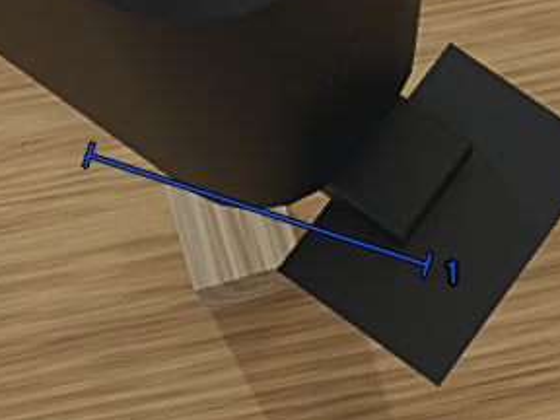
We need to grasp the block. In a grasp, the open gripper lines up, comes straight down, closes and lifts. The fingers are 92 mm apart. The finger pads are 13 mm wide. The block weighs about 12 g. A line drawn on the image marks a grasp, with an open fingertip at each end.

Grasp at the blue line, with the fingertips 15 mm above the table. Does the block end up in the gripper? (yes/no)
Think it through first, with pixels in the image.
Open fingertips: (88, 155) and (426, 265)
Way in: clear.
The fingers overlap it by 12 mm from their tips.
Width at the pads: 35 mm
Once gripped, the pads press on it about 10° from head-on.
Weight: about 12 g
Center of mass: (238, 235), 8 mm horizontally from the middle of where it's gripped
The pads can hold that.
Answer: yes
